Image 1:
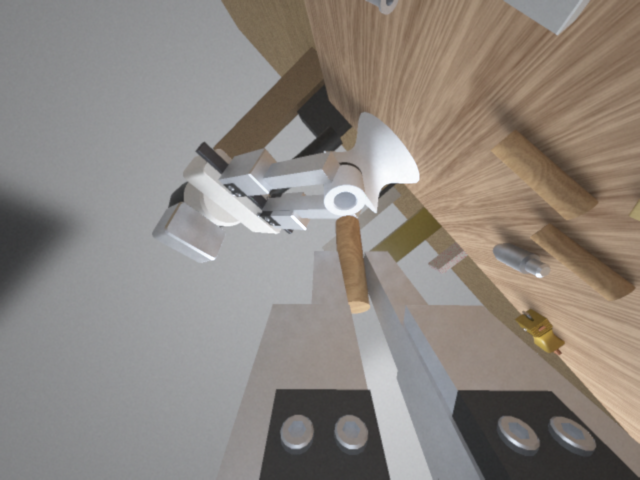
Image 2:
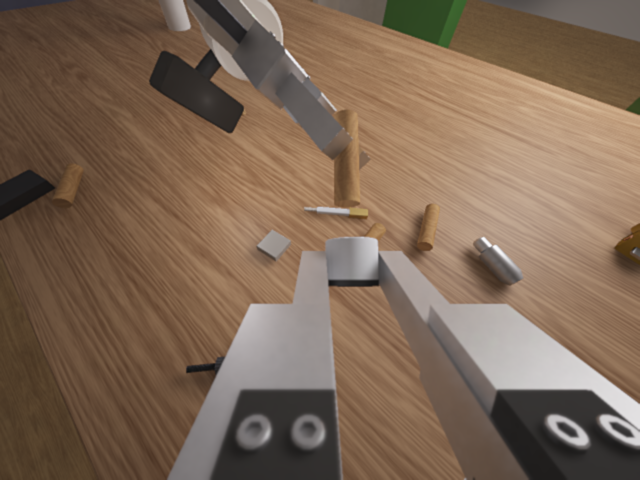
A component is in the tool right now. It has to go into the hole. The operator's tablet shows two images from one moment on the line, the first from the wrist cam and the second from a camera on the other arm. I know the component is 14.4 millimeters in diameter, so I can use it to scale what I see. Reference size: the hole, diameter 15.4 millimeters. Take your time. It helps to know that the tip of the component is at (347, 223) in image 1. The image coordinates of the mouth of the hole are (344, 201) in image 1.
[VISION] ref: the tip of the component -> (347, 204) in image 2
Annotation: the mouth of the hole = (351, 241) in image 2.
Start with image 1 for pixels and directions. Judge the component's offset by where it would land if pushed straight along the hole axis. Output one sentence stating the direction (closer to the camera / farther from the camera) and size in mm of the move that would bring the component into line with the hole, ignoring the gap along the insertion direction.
Move it 1.9 mm farther from the camera.
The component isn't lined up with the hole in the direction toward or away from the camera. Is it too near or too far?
Too near
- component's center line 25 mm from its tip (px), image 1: (350, 257)
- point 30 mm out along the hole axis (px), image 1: (347, 236)
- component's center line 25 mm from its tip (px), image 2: (346, 162)
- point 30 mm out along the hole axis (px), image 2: (349, 188)
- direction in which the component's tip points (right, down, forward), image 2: [0.00, 0.99, -0.16]
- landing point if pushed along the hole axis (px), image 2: (347, 241)
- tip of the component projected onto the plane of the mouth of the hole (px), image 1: (345, 199)
